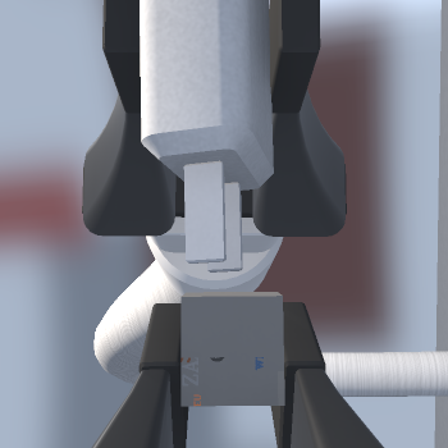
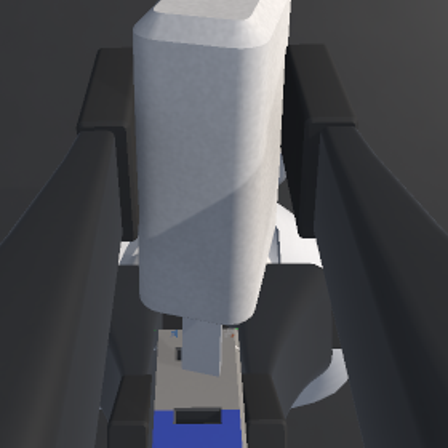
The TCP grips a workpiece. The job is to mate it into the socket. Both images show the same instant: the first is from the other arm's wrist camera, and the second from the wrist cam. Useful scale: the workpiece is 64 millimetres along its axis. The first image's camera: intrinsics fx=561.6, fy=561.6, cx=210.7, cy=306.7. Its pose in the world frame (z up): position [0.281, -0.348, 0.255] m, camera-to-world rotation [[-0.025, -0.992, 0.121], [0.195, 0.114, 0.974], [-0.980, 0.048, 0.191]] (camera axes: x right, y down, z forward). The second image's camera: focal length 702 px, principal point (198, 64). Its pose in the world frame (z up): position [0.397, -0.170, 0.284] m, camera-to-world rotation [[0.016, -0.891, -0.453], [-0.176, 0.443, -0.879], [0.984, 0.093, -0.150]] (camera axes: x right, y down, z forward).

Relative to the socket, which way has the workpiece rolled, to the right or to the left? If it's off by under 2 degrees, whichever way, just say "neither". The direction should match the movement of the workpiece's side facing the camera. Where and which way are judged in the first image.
Left
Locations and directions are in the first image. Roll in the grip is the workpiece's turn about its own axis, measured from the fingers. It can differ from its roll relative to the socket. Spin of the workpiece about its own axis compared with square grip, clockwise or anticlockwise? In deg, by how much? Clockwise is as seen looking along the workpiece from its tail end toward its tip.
Clockwise, 15 degrees
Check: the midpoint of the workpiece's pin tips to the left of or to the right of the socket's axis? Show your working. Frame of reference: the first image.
Tip at (216, 267), socket at (229, 299)
Gap along the axis ≈ 5.2 mm
Pushed straight in, it lands at (216, 297)
Its miss has a component of 13.0 px to the left
Scale that way ≈ 5.78 px/mm
Offset = 13.0 / 5.78 = 2.2 mm
Answer: Left
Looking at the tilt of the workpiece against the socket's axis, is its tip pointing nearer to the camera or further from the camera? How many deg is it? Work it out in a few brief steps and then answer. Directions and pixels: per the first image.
Tip at (216, 267)
30 mm back along its center line: (212, 95)
If it were straight, that would be at (214, 97)
The difference has a component of 2.2 px nearer to the camera
At about 2.64 px/mm, that's 2.2 / 2.64 = 0.8 mm
Its tail end leans asin(0.8 / 30) = 2° that way, so its tip points further from the camera
Answer: Further, 2 degrees
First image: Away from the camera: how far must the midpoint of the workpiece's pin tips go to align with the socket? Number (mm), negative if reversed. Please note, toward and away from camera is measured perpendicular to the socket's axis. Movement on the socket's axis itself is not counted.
4.0
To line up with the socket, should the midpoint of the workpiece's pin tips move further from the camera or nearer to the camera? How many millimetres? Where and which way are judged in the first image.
Further, 4.0 mm
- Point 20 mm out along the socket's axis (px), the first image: (228, 189)
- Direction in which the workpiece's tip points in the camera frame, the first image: [0.02, 1.00, -0.06]
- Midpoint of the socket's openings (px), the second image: (197, 383)
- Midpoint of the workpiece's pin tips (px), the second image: (210, 342)
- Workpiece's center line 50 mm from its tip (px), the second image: (216, 81)
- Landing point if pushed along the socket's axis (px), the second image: (210, 364)
